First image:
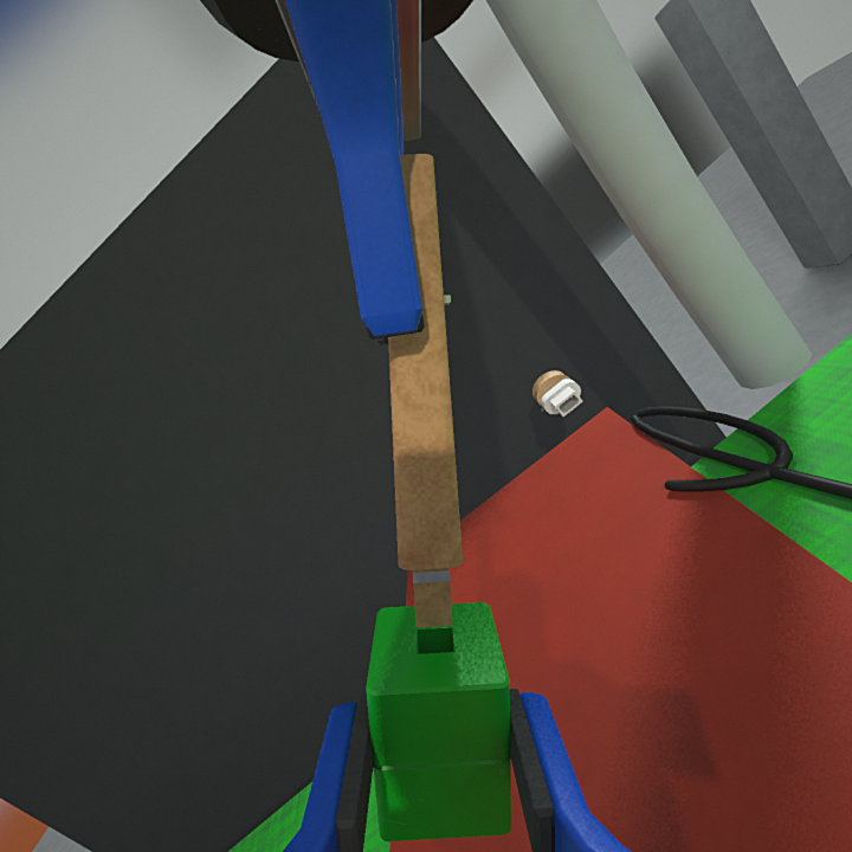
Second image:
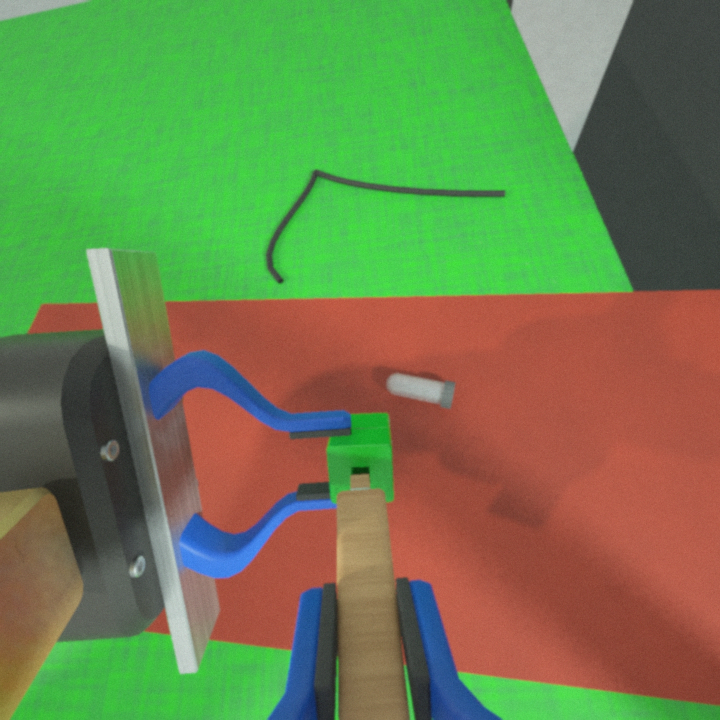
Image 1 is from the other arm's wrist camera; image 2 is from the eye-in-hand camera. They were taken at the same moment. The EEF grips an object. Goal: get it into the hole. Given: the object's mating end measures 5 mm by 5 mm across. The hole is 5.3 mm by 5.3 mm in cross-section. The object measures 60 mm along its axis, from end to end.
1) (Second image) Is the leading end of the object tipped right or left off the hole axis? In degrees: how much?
left, 3.9 degrees
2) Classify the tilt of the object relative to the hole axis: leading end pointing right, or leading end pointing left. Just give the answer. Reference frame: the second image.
left
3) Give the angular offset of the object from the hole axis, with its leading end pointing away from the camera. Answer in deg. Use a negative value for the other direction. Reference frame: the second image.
+0.7
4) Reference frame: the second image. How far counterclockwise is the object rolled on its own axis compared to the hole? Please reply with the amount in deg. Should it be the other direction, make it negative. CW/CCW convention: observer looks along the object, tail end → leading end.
0.0
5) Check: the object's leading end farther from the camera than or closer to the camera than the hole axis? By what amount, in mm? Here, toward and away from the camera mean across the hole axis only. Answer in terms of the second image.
0.0 mm
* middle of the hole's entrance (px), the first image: (435, 640)
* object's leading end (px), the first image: (433, 617)
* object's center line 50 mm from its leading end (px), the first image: (412, 254)
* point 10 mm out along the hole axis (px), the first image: (432, 577)
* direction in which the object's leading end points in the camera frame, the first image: [0.06, 0.99, 0.13]
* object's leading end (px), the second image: (360, 482)
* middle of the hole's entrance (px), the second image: (360, 475)
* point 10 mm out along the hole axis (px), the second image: (359, 496)
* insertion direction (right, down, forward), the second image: [0.04, -0.24, 0.97]
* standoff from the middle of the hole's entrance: 3.8 mm
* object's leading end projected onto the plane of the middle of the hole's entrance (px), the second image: (360, 475)
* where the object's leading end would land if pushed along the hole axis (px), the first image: (435, 640)
